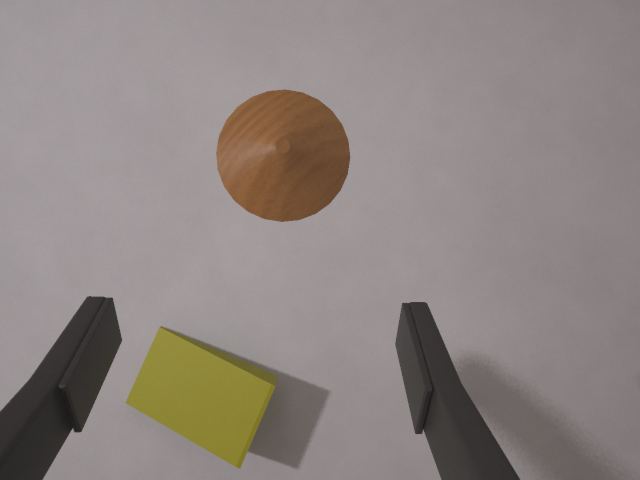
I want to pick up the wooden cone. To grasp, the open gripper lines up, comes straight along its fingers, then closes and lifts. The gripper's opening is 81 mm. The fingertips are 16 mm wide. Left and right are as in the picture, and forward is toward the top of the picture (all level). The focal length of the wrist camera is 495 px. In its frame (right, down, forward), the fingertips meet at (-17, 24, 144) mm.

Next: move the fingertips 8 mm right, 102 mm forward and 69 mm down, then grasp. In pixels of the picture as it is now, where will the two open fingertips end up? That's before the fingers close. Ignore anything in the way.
(199, 68) and (382, 75)

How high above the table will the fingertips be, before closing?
32 mm

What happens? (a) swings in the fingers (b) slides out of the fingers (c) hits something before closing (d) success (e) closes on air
e

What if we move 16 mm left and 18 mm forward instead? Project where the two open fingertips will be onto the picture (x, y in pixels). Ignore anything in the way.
(62, 257) and (343, 263)

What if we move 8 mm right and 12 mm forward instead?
(148, 276) and (425, 282)

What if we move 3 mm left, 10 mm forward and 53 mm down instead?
(160, 280) and (364, 284)

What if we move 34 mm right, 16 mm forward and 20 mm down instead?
(244, 265) and (484, 270)
